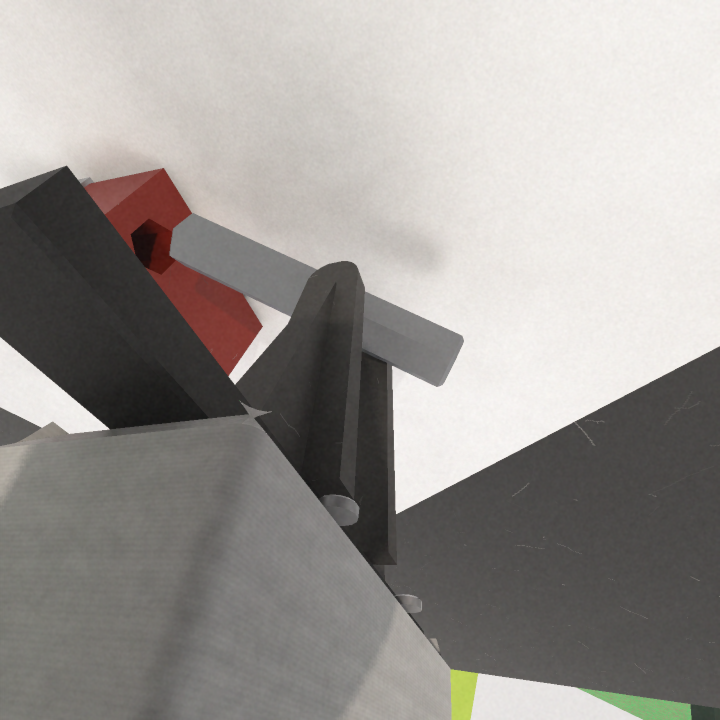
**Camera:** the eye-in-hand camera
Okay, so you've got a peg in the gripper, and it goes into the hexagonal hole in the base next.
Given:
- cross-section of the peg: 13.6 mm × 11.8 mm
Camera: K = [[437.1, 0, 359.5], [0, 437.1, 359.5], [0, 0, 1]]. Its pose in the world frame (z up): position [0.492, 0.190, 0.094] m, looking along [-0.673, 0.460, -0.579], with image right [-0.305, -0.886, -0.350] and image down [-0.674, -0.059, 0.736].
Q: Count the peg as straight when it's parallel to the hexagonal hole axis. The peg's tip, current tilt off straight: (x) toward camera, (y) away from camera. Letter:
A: x
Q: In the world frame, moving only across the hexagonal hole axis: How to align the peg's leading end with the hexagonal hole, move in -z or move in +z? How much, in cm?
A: -z, 0.4 cm
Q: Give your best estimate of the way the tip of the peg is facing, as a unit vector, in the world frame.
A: [0.45, 0.89, -0.10]
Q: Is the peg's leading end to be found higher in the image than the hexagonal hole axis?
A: Yes
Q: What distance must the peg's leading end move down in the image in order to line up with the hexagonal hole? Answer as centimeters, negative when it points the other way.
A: 0.1
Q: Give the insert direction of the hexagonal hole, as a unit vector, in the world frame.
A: [0.00, 1.00, 0.00]
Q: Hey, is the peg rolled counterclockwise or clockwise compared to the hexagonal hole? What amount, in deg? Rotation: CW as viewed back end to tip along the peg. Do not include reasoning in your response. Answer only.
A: Clockwise, 1°
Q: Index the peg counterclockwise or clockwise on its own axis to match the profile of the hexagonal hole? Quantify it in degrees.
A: Counterclockwise, 1°
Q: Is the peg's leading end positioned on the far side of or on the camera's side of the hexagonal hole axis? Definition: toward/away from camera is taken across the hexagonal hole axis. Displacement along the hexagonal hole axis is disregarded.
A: Camera's side
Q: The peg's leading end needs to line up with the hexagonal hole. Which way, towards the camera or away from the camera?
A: Away
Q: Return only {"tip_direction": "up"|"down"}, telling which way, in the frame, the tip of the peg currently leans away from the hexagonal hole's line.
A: {"tip_direction": "up"}
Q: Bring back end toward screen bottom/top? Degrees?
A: Toward screen top, 26°
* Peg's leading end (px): (185, 238)
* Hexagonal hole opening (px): (155, 247)
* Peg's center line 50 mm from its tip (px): (364, 322)
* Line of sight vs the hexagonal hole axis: 38°
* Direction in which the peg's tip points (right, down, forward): [-0.89, -0.43, 0.17]
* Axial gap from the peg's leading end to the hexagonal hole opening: 1.9 cm
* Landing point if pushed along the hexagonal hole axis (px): (135, 243)
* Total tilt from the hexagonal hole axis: 27°
